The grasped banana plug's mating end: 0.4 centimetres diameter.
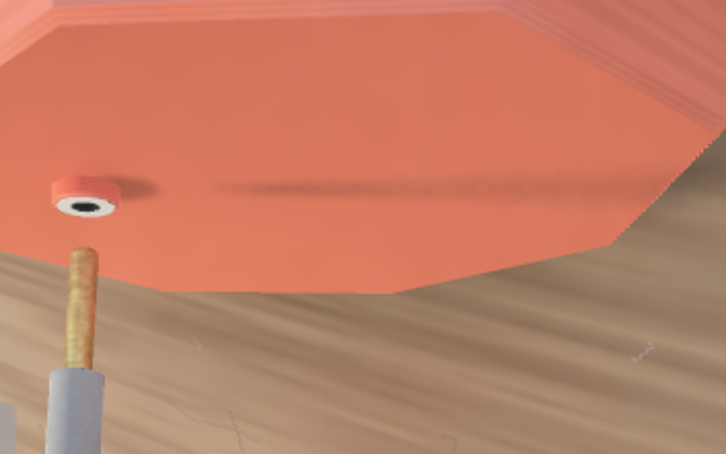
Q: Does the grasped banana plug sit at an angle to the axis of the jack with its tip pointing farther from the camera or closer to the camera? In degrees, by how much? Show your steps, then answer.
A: If it were straight, the grasped banana plug would be seen about 74° from end-on
It's seen about 68° from end-on
Its rear end leans 74 - 68 = 6° closer to the camera, so its tip points farther from the camera
Answer: 6 degrees farther
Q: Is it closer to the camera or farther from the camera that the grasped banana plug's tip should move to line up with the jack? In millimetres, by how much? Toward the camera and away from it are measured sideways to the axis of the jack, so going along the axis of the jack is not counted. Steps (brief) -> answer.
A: Tip at (85, 250), jack at (85, 206)
Gap along the axis ≈ 6.4 mm
Pushed straight in, it lands at (87, 205)
Its miss has a component of 1.7 px closer to the camera
Scale that way ≈ 2.37 px/mm
Offset = 1.7 / 2.37 = 0.7 mm
Answer: 0.7 mm farther
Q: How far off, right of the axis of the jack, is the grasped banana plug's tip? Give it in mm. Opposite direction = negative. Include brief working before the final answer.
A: Tip at (85, 250), jack at (85, 206)
Gap along the axis ≈ 6.4 mm
Pushed straight in, it lands at (87, 205)
Its miss has a component of 2.2 px right
Scale that way ≈ 7.1 px/mm
Offset = 2.2 / 7.1 = 0.3 mm
Answer: 0.3
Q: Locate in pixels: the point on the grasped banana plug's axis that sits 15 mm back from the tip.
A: (78, 354)
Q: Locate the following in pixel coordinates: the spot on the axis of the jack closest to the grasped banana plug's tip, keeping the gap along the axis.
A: (82, 252)
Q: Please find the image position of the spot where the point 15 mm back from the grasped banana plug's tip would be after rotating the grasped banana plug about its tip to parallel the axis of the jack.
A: (79, 357)
